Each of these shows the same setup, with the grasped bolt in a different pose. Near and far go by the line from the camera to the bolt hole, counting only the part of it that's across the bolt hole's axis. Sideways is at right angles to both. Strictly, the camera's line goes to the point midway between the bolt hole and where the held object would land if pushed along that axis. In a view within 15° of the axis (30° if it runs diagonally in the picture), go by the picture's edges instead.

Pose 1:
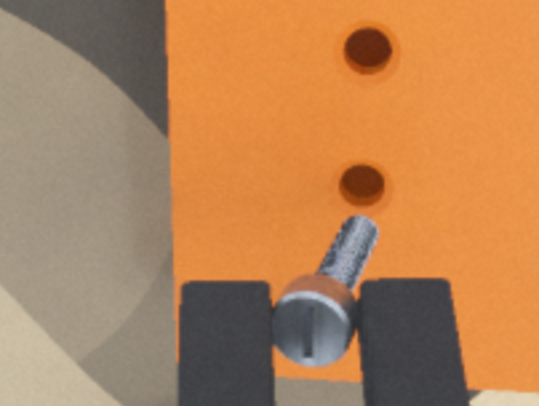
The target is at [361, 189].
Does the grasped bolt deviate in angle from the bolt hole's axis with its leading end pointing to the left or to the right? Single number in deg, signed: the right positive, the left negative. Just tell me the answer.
+9
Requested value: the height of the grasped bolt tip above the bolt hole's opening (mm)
9.2 mm

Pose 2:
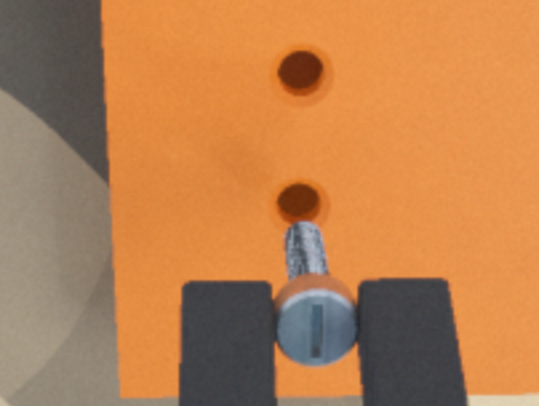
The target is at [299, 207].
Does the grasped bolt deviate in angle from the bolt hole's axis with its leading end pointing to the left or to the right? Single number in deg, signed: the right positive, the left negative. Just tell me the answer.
0
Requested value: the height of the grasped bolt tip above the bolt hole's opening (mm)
11.7 mm

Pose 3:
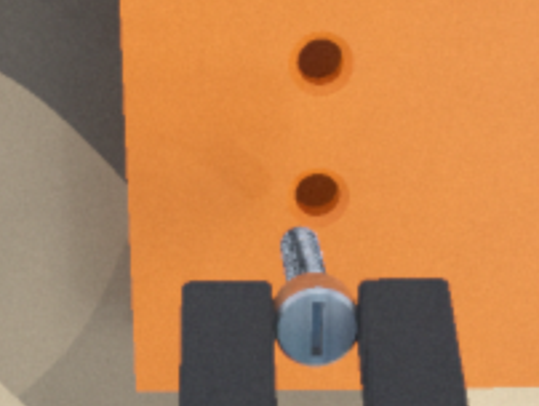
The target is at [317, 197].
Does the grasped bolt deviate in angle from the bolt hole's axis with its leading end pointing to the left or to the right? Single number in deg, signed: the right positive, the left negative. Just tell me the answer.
-1
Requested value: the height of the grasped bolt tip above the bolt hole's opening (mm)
10.9 mm

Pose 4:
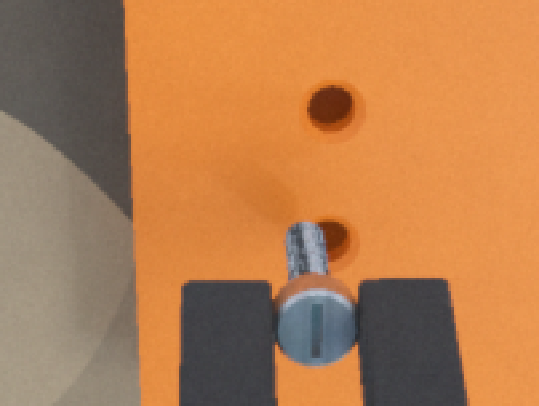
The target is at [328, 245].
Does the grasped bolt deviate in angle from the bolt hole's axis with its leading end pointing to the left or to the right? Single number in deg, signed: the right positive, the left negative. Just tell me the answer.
+1
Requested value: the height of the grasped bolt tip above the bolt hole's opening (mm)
5.0 mm

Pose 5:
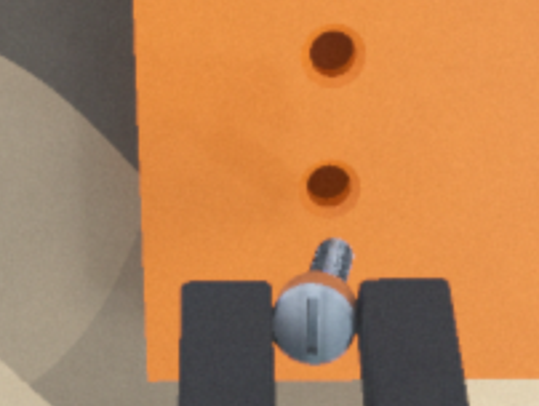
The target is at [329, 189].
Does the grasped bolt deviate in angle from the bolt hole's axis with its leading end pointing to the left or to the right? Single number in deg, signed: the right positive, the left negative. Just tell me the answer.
+8
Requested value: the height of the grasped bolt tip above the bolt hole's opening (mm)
12.5 mm

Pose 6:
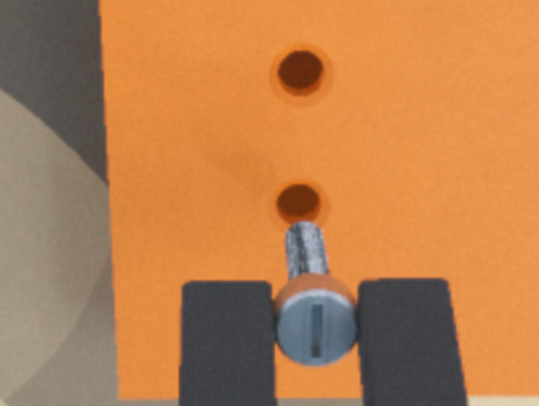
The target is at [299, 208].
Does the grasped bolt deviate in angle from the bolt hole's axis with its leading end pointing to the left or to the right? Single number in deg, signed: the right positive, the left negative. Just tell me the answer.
0
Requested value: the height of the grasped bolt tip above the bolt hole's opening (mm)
10.8 mm

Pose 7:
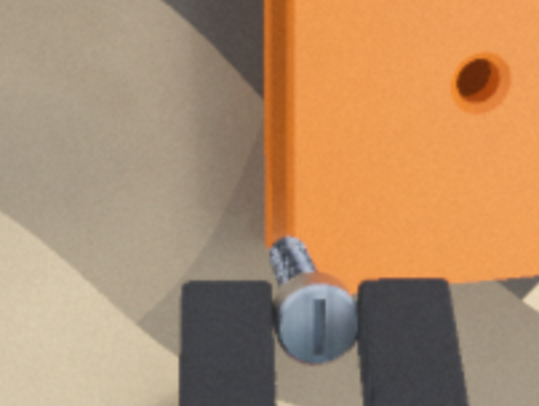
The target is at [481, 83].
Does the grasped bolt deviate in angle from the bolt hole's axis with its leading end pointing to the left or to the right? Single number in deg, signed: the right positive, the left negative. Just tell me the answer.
+5
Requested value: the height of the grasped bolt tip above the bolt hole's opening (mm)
12.0 mm

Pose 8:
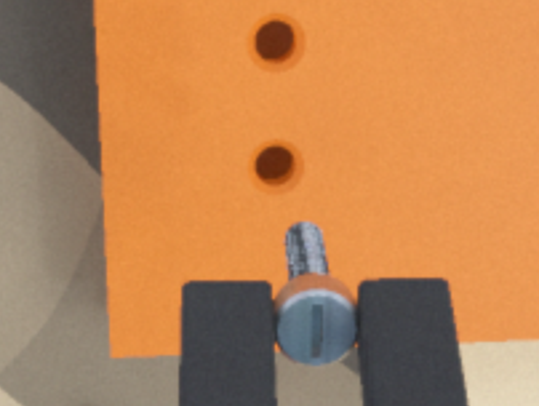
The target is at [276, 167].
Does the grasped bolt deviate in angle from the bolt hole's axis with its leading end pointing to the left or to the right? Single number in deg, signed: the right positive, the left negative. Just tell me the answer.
+6
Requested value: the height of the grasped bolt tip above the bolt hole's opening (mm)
28.7 mm
